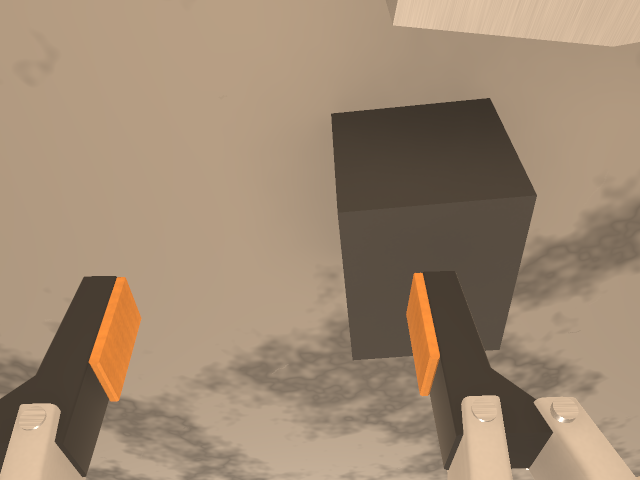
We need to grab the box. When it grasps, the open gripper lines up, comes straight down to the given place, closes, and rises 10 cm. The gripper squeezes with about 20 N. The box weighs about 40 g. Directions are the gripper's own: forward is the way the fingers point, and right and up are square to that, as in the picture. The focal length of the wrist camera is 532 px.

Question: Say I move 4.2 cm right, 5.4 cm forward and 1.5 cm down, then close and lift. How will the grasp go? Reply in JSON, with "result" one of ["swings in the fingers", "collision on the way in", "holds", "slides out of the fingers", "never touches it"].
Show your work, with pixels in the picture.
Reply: Open fingertips: (306, 199) and (505, 197)
Their height above the table: 1.0 cm
Way in: clear.
The fingers overlap it by 3.8 cm from their tips.
Width at the pads: 5.0 cm
Once gripped, the pads press on it about 5° from head-on.
Weight: about 40 g
Center of mass: (418, 235), 0.4 cm horizontally from the middle of where it's gripped
The pads can hold that.
Answer: {"result": "holds"}

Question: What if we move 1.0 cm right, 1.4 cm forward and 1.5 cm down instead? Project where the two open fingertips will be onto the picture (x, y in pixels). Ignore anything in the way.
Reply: (194, 291) and (431, 288)

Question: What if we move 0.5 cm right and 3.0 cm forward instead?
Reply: (174, 216) and (411, 213)

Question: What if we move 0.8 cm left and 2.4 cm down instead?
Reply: (126, 353) and (370, 349)

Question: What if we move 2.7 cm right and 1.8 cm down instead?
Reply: (251, 337) and (501, 333)

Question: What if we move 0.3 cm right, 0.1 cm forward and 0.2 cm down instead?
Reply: (151, 299) and (421, 295)

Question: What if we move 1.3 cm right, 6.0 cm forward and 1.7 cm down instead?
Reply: (223, 195) and (417, 192)
